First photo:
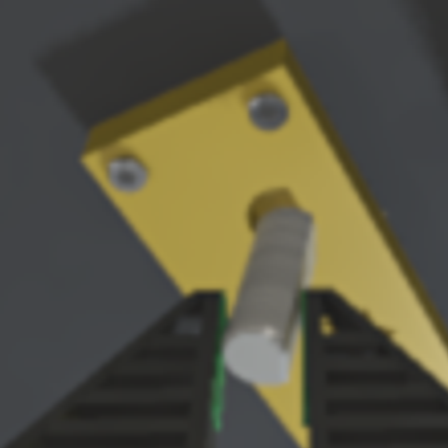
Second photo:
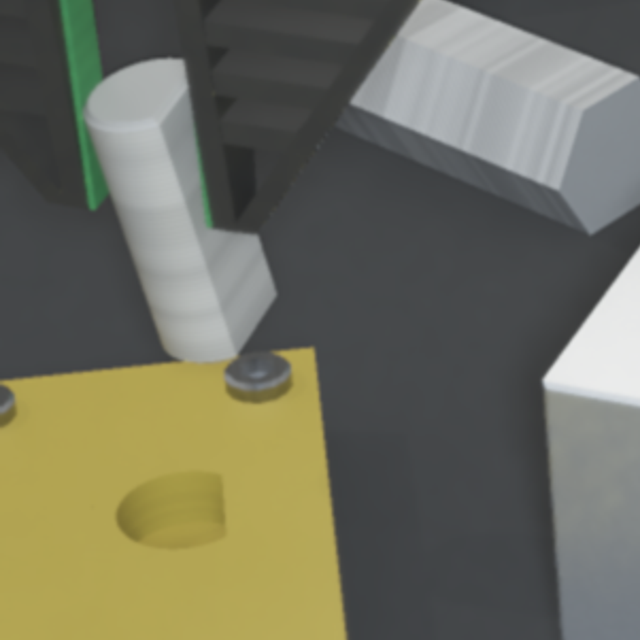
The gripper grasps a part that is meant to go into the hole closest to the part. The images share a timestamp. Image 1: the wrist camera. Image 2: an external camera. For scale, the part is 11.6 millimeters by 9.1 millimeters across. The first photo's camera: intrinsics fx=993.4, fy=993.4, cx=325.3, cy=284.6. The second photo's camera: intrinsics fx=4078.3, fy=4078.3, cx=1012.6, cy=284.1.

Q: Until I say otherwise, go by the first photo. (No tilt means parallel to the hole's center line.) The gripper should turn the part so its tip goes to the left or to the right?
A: So the tip goes to the left.

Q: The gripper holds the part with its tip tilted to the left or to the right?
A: The tip is tilted to the right.

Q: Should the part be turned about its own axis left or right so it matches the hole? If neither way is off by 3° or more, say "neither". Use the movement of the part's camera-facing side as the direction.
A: Left

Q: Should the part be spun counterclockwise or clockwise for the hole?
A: Counterclockwise

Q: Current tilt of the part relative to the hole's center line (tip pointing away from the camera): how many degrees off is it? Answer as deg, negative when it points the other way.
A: -5

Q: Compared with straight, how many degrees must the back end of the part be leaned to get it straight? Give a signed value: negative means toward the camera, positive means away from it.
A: -5°

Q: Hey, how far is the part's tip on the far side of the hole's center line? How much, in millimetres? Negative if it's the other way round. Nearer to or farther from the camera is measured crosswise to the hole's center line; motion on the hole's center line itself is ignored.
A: -7.9

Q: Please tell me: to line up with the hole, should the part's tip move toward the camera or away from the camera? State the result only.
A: Away
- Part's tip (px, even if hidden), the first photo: (294, 234)
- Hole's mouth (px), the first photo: (282, 217)
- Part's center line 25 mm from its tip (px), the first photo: (262, 354)
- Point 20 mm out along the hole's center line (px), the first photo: (279, 293)
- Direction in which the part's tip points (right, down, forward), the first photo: [0.15, -0.69, 0.71]
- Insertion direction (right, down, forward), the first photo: [-0.01, -0.64, 0.77]
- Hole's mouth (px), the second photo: (183, 509)
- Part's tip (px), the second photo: (225, 330)
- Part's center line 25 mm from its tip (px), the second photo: (148, 100)
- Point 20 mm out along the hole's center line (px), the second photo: (160, 327)
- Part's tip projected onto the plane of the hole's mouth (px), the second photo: (242, 466)
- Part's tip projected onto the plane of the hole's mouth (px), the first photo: (295, 179)

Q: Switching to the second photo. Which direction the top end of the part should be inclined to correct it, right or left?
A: It should be inclined to the right.
